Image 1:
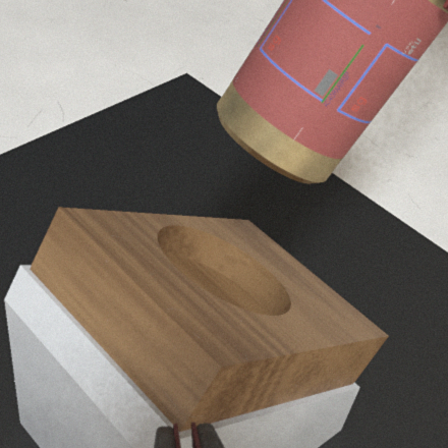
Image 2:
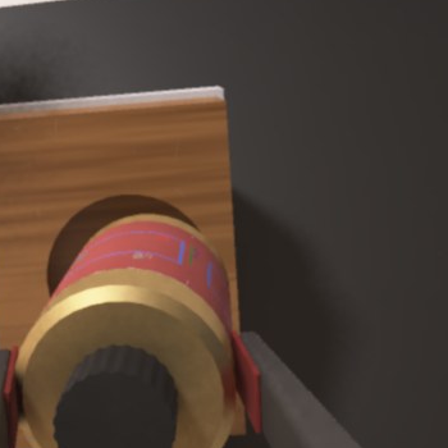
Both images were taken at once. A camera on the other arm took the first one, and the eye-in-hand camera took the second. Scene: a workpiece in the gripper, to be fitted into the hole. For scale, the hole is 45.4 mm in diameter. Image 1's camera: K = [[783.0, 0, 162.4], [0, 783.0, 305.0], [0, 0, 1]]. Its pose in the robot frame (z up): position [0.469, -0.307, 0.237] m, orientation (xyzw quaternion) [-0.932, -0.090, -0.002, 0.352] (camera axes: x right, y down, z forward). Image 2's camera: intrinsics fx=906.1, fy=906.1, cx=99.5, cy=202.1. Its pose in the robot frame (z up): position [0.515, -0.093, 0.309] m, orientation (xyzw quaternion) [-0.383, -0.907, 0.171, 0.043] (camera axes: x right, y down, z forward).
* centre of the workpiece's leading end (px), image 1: (268, 146)
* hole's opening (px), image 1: (225, 268)
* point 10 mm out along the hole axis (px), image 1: (241, 240)
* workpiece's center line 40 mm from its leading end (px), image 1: (360, 16)
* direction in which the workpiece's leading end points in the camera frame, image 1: [-0.51, 0.71, 0.48]
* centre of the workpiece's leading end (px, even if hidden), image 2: (150, 290)
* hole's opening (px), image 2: (129, 276)
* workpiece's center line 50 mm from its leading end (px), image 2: (130, 365)
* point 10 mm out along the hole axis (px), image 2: (130, 286)
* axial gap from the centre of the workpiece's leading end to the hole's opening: 38.3 mm
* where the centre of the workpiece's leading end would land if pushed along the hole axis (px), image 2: (144, 251)
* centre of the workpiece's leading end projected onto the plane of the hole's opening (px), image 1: (202, 259)
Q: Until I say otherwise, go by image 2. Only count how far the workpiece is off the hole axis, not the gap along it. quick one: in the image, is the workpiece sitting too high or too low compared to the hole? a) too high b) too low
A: a
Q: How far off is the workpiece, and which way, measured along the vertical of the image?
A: 6.9 mm toward the top
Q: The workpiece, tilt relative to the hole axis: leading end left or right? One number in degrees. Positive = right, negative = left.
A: 6
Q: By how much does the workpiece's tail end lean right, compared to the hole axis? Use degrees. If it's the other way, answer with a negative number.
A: -6
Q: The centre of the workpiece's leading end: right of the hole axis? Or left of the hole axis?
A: right
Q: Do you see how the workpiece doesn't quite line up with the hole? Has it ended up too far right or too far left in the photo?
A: It's ended up too far right.
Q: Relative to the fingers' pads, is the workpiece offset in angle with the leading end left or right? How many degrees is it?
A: right, 9°
